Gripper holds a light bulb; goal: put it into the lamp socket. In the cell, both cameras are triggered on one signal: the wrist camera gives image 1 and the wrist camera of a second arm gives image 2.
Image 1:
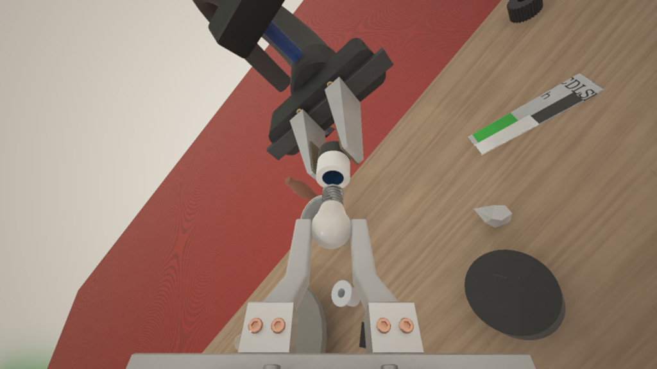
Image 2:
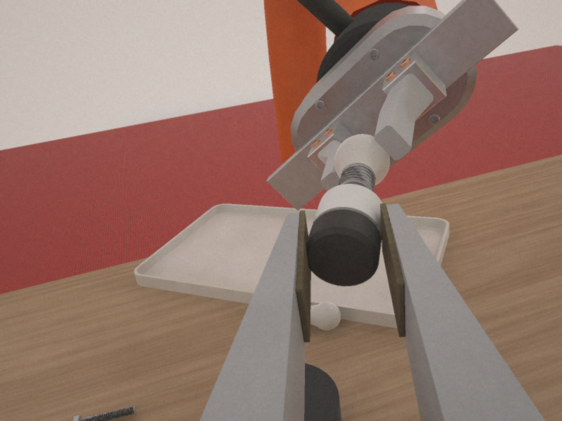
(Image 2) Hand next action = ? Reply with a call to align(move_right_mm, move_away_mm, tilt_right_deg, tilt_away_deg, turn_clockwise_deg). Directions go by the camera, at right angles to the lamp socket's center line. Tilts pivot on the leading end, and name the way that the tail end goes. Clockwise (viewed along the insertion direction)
align(0.3, -0.2, 0, 0, 0)
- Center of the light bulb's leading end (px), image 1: (333, 191)
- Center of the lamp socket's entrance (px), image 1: (333, 178)
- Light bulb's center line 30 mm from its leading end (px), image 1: (330, 237)
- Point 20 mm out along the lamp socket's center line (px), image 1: (331, 204)
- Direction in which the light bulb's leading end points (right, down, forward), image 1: [0.04, -0.73, 0.69]
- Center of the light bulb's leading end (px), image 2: (354, 196)
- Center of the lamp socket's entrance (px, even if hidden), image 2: (351, 212)
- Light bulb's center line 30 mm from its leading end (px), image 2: (363, 155)
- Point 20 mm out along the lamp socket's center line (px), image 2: (358, 181)
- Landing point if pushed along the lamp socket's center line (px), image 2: (350, 212)
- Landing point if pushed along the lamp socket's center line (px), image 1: (333, 178)
